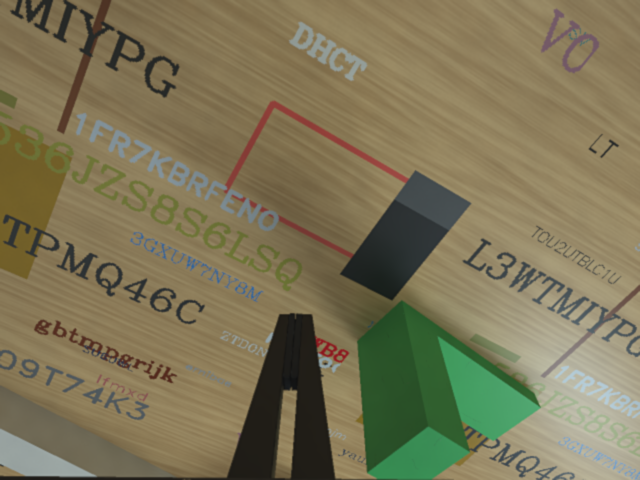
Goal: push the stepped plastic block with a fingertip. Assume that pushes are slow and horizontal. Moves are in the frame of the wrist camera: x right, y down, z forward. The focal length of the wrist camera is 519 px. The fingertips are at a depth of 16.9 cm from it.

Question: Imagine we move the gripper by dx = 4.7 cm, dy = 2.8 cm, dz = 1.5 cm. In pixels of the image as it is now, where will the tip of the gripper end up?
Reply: (431, 392)

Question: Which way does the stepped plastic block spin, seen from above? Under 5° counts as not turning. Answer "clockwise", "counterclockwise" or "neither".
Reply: clockwise

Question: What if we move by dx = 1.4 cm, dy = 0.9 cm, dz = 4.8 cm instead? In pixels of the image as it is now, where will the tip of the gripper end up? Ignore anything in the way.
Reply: (334, 322)

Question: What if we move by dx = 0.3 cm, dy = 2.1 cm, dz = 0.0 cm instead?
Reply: (304, 384)
